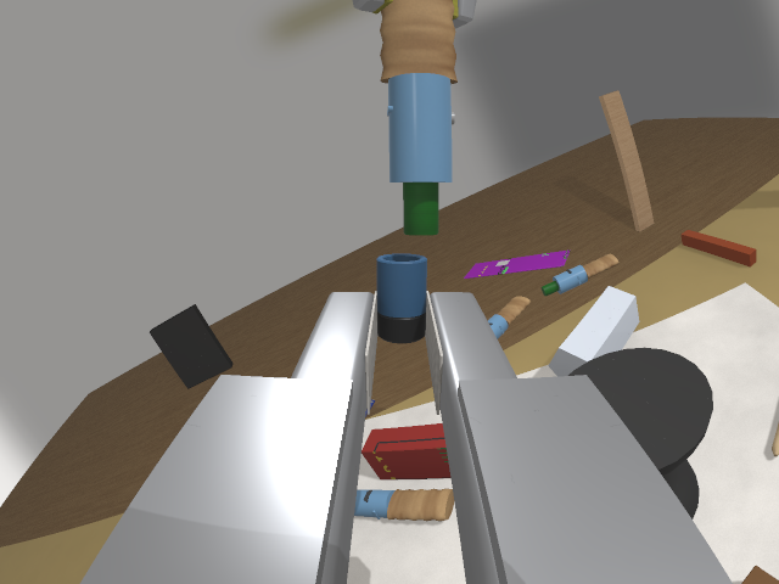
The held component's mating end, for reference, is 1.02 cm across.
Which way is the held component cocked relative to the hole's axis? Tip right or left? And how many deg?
right, 1°
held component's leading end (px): [421, 233]
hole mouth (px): [401, 257]
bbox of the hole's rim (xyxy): [383, 254, 420, 261]
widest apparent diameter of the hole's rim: 37 px
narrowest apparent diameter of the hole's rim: 7 px
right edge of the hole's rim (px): [420, 257]
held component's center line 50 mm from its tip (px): [418, 63]
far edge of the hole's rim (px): [402, 254]
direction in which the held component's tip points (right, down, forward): [0.01, 0.97, 0.26]
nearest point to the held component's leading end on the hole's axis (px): [401, 233]
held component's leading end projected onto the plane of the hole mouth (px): [420, 257]
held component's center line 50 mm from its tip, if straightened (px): [420, 63]
